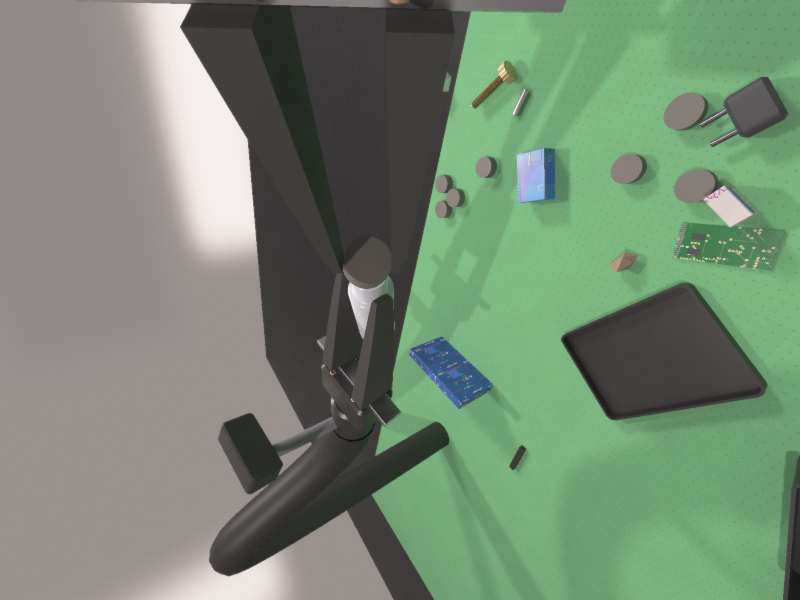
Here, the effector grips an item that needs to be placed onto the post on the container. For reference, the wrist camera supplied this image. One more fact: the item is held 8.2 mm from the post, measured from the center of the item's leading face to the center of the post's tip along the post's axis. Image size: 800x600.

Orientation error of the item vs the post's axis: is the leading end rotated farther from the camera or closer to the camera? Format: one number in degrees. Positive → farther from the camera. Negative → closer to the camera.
16
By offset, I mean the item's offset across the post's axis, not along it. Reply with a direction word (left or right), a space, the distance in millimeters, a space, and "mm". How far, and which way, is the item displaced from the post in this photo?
left 0.9 mm
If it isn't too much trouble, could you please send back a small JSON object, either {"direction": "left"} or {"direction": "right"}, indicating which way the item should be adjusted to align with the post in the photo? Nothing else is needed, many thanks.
{"direction": "right"}
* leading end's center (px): [366, 266]
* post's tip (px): [368, 273]
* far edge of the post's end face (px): [366, 258]
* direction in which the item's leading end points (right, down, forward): [-0.24, 0.18, 0.95]
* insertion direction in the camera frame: [-0.02, 0.42, 0.91]
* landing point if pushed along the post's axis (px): [367, 273]
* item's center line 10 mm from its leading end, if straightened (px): [364, 257]
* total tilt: 18°
